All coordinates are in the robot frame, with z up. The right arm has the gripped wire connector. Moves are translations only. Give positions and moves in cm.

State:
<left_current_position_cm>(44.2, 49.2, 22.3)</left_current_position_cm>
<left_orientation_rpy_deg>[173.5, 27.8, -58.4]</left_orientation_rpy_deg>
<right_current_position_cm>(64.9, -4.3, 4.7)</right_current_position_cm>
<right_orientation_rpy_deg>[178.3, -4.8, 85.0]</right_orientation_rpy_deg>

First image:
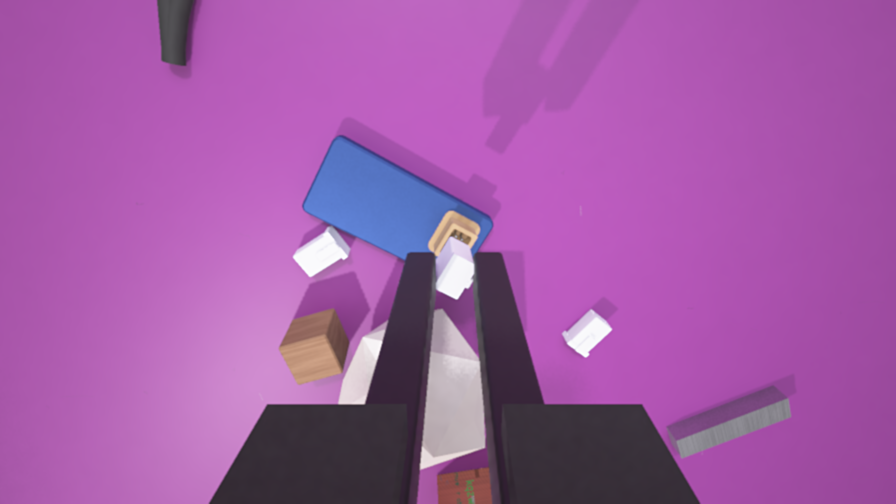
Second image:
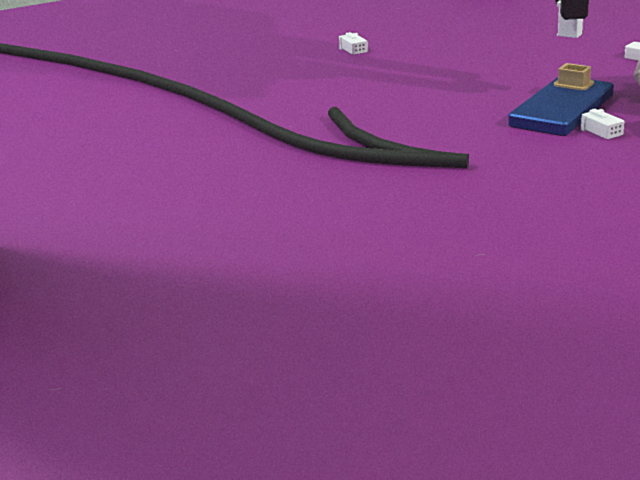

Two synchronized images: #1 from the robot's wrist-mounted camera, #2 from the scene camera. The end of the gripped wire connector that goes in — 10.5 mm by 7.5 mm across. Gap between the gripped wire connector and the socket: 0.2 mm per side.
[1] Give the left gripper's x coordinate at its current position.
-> 44.2
